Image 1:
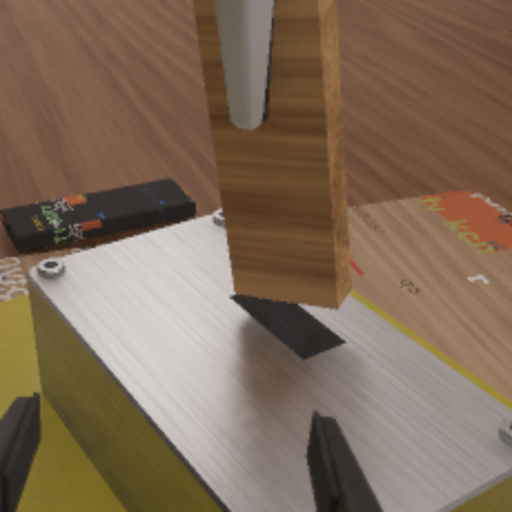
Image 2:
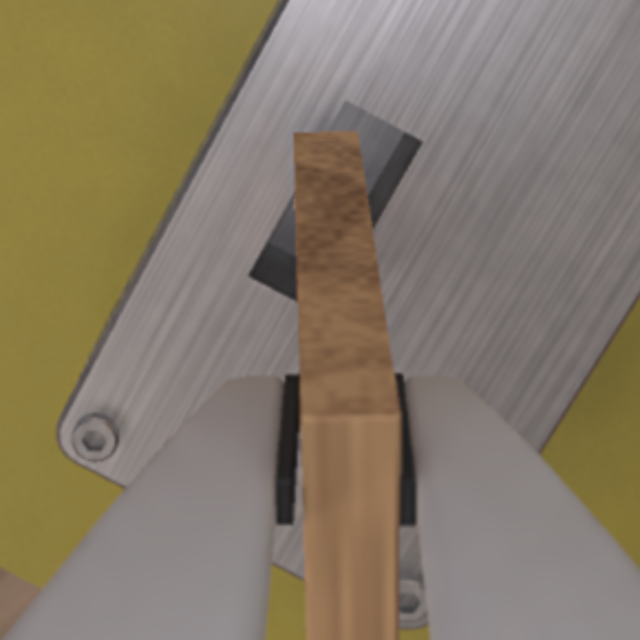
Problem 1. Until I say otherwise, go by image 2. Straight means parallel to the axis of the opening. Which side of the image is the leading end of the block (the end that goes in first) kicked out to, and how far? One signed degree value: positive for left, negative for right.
2°
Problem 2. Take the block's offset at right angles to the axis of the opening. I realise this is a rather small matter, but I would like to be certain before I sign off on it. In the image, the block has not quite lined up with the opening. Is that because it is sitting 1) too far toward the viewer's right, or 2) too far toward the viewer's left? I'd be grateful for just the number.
2
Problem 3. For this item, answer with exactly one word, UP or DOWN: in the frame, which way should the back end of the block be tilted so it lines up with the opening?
UP
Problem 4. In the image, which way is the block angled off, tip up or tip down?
Tip up
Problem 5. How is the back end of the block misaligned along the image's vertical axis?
Tilted down
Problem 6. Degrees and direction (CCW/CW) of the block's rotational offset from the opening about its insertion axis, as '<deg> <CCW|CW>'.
29 CCW
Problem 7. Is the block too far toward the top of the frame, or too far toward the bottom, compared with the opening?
Too far toward the top
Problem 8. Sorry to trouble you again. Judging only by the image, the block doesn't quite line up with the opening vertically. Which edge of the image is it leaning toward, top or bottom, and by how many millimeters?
Top, 0.7 mm
